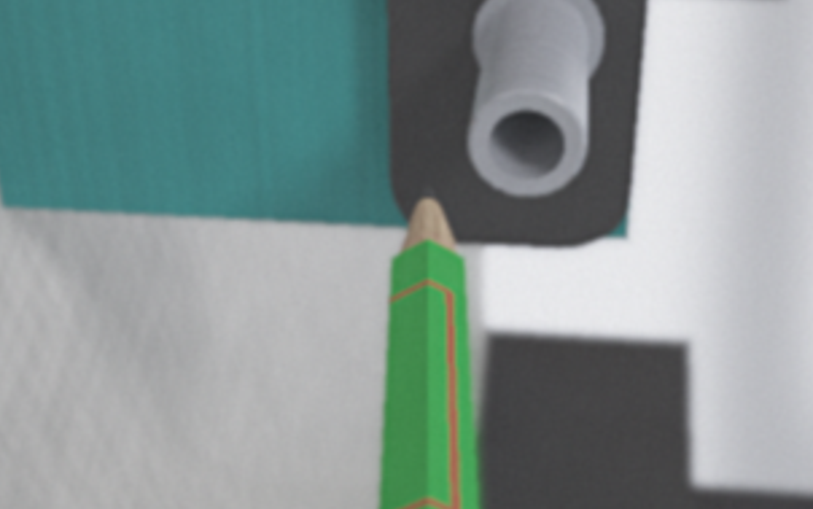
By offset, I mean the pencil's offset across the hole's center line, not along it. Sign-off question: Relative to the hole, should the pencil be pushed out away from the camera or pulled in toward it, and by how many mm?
In toward the camera, 1.7 mm
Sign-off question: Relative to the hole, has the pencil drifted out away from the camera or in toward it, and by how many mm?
Out away from the camera, 1.7 mm
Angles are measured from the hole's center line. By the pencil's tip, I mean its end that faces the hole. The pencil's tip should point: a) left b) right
b
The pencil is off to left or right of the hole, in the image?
Left
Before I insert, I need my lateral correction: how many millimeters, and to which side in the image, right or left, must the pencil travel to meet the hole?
9.5 mm, right
